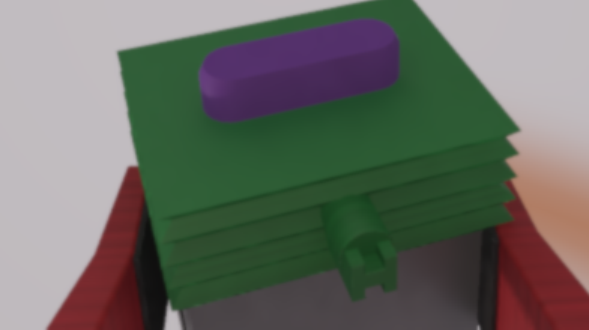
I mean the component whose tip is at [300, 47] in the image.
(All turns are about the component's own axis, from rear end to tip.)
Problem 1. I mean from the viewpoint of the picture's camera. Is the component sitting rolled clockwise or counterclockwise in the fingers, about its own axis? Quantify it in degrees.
counterclockwise, 15°
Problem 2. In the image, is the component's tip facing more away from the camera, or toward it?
toward
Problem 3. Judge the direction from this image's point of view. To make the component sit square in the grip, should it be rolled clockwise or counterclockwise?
clockwise
